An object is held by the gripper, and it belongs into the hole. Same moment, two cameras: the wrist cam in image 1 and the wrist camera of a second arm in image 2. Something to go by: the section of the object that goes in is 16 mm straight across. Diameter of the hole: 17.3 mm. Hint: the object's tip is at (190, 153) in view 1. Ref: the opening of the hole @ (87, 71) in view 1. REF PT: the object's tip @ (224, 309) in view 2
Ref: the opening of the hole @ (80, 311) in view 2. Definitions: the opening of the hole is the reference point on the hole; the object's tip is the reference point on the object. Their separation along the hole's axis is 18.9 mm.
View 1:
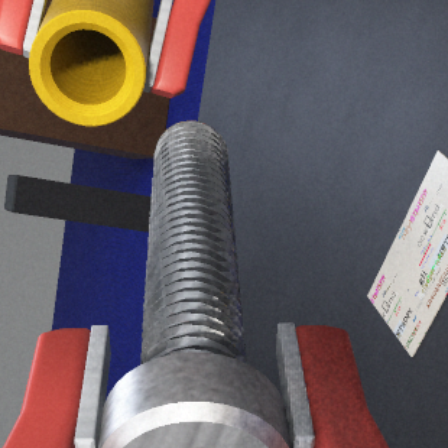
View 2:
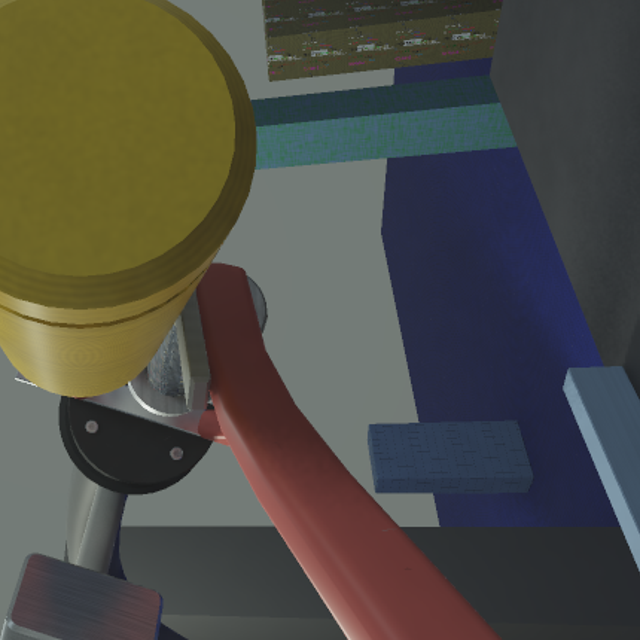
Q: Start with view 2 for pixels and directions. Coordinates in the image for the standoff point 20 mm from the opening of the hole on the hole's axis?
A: (80, 333)
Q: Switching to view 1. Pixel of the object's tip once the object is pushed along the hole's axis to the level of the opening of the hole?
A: (190, 119)
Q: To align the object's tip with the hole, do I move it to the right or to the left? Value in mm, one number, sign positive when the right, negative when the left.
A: -24.7
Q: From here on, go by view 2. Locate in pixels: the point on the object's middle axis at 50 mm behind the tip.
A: (188, 350)
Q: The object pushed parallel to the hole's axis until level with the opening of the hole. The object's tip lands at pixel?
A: (244, 285)
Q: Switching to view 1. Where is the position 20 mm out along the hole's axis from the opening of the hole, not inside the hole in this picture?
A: (78, 105)
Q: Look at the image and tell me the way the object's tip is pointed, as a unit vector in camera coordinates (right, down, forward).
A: [-0.01, -0.62, 0.79]
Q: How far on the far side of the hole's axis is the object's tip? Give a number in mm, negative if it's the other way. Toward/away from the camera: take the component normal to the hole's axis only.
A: 7.6
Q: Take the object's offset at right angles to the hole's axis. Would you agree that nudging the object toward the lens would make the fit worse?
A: No
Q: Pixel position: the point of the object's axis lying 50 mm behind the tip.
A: (192, 282)
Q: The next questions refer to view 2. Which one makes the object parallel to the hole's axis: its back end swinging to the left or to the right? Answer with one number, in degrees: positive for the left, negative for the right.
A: 0
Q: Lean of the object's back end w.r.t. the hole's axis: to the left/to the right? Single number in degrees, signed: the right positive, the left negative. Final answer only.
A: 0
